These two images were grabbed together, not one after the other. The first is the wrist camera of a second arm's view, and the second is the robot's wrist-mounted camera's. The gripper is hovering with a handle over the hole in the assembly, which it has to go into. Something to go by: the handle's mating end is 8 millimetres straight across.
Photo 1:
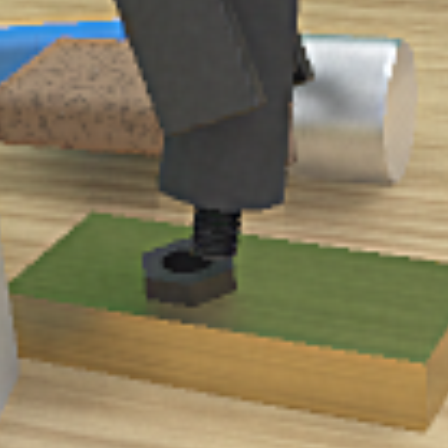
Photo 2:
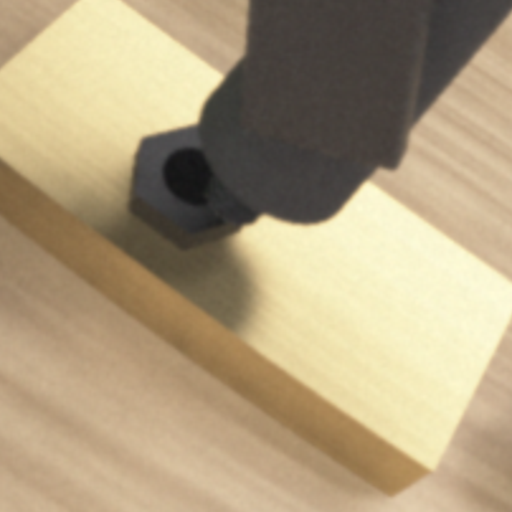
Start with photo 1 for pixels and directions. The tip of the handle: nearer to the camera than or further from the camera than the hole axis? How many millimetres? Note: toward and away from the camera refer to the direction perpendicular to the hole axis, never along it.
Nearer, 5 mm
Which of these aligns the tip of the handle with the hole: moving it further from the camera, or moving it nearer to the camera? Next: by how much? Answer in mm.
Further, 5 mm
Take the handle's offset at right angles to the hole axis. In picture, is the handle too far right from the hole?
Yes
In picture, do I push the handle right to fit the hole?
No
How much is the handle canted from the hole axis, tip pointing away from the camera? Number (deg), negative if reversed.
-7.2
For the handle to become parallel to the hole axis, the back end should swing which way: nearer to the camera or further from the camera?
Nearer
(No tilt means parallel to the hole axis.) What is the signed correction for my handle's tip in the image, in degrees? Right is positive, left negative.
10.7°
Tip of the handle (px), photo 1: (213, 252)
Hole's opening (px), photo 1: (187, 260)
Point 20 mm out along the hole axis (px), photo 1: (178, 150)
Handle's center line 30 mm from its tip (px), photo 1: (234, 73)
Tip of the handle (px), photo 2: (233, 201)
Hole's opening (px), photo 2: (195, 176)
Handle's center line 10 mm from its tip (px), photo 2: (274, 154)
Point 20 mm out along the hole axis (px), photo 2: (243, 83)
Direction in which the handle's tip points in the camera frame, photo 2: [-0.57, 0.61, 0.55]
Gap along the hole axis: 4 mm
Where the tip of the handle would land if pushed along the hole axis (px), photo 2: (224, 216)
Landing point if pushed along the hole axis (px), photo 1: (214, 271)
